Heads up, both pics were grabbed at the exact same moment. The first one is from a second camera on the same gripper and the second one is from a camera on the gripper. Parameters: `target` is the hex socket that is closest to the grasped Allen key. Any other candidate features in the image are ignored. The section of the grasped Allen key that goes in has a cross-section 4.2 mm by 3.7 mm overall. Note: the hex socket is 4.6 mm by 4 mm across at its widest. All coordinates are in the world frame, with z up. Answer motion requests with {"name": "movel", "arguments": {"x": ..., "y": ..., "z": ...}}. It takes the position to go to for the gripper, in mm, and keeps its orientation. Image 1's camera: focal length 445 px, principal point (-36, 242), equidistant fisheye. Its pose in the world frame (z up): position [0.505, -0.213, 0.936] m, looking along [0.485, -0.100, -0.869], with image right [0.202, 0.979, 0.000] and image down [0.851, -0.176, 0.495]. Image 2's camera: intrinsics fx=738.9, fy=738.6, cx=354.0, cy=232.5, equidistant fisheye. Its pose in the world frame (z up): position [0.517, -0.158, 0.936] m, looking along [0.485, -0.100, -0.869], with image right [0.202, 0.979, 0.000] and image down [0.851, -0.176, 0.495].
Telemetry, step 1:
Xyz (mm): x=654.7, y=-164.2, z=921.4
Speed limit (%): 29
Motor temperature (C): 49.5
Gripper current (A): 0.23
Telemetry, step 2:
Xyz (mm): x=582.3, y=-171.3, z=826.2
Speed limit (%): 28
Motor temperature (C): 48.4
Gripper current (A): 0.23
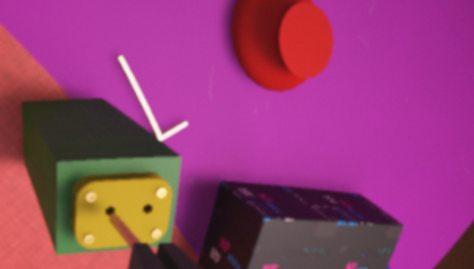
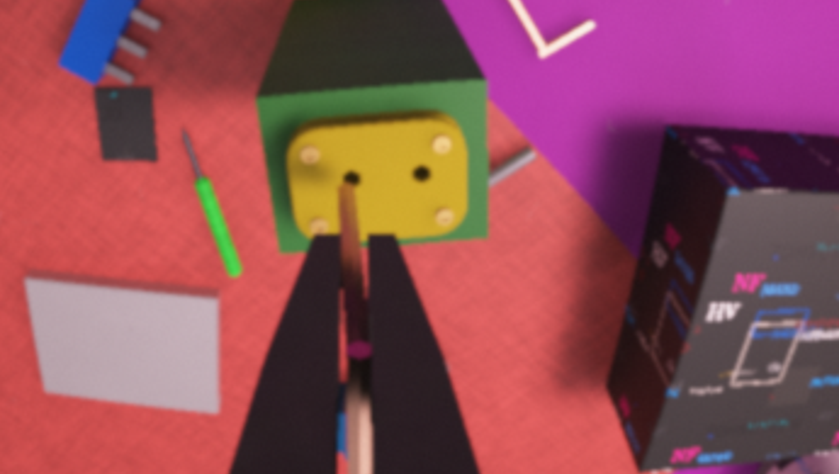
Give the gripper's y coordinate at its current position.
-171.3 mm

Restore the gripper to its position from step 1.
{"name": "movel", "arguments": {"x": 654.7, "y": -164.2, "z": 921.4}}

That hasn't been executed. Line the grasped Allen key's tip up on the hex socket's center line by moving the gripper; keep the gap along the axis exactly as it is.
{"name": "movel", "arguments": {"x": 583.4, "y": -170.4, "z": 826.2}}

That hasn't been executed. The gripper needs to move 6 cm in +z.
{"name": "movel", "arguments": {"x": 582.3, "y": -171.3, "z": 886.2}}
